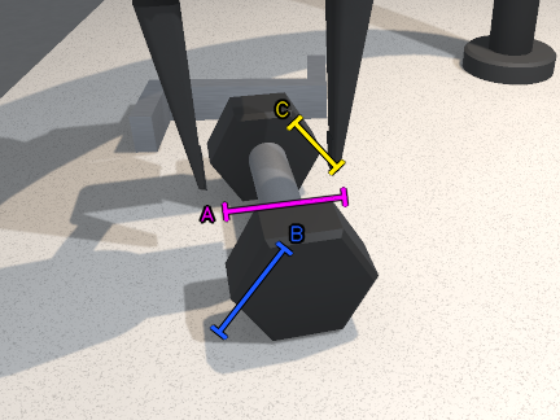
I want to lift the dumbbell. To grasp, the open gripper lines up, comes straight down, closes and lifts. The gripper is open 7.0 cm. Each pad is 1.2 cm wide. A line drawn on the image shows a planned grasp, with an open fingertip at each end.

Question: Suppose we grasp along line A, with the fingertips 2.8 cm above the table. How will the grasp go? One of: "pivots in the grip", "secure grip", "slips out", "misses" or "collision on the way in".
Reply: secure grip
